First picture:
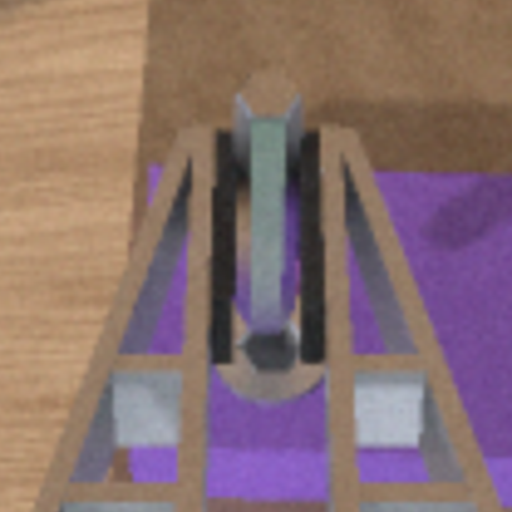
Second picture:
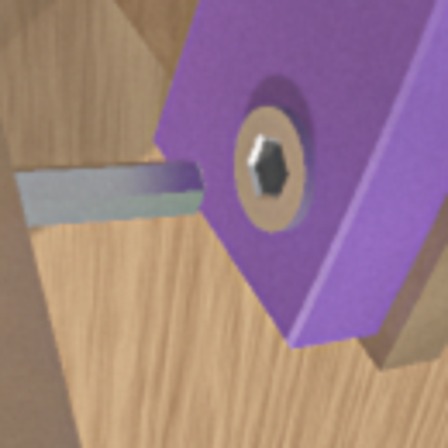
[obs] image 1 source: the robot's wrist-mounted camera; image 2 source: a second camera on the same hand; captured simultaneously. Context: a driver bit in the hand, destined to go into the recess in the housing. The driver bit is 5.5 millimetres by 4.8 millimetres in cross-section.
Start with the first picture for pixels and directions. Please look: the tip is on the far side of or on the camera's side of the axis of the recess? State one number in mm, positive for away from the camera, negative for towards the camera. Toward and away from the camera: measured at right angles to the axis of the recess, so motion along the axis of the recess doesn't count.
-0.8
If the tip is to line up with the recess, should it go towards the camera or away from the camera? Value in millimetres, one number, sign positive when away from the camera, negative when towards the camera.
0.8
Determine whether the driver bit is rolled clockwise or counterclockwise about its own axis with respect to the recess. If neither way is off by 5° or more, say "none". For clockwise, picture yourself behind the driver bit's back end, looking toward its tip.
none
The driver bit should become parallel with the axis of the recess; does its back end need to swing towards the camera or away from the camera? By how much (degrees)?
0°
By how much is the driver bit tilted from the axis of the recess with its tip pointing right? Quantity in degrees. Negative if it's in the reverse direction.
0
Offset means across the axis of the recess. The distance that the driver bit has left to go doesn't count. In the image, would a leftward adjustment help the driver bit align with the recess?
No
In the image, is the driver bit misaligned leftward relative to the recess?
Yes
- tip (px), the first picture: [265, 312]
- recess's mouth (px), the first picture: [271, 344]
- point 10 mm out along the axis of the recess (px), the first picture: [272, 297]
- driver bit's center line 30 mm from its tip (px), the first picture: [267, 139]
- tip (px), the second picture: [192, 186]
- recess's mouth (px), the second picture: [267, 169]
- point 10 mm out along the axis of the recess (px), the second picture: [176, 176]
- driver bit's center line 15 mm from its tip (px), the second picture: [42, 195]
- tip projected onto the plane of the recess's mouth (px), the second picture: [269, 179]
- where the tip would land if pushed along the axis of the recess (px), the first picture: [265, 352]
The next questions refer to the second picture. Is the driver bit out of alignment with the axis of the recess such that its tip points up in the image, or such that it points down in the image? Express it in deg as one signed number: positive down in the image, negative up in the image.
1
